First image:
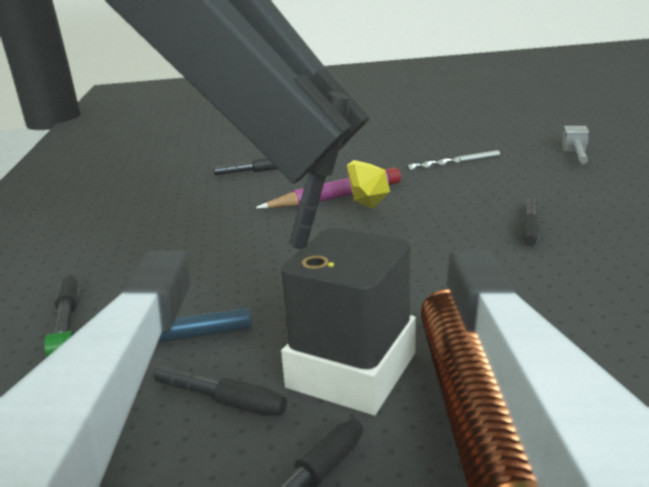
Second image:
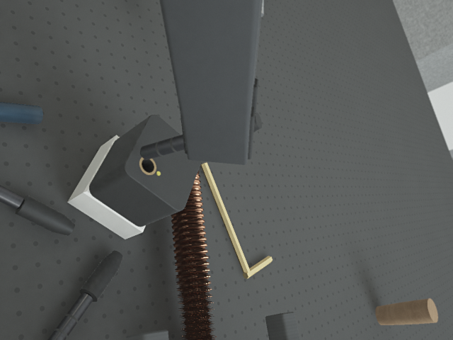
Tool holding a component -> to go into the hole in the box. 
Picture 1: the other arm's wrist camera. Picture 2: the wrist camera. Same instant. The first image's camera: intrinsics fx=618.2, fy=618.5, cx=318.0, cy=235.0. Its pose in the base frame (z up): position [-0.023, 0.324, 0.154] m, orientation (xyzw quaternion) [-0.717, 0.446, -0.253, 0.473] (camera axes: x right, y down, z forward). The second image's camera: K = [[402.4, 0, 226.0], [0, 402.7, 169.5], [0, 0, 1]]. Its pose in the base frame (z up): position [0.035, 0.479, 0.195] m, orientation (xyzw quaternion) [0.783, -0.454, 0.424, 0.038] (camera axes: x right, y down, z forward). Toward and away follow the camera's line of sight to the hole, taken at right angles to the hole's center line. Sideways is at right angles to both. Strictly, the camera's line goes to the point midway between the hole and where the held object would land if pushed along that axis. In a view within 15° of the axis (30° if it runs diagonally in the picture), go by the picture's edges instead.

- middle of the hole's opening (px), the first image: x=315, y=262
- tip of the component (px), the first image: x=297, y=245
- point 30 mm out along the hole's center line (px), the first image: x=309, y=182
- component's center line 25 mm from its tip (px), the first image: x=314, y=182
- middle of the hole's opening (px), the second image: x=147, y=165
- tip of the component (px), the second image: x=143, y=153
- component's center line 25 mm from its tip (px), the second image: x=191, y=139
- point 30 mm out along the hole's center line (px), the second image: x=189, y=141
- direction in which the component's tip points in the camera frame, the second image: [-0.88, 0.21, 0.41]
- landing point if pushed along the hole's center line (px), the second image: x=136, y=157
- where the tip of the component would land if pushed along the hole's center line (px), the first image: x=298, y=259
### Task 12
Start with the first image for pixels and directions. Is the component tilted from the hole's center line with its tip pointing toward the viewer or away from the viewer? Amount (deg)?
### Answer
away, 4°
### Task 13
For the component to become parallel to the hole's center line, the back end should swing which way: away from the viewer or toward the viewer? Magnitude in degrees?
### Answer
away, 4°
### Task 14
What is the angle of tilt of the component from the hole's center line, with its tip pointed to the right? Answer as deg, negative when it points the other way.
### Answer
-17
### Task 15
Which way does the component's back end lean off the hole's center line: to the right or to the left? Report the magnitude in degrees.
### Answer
right, 17°
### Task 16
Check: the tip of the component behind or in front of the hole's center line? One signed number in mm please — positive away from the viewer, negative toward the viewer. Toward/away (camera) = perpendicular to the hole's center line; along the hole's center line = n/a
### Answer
3
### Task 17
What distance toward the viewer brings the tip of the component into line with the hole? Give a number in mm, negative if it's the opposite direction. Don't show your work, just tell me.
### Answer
3
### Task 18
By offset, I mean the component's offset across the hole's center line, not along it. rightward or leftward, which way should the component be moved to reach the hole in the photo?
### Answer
rightward
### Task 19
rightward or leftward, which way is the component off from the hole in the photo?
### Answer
leftward
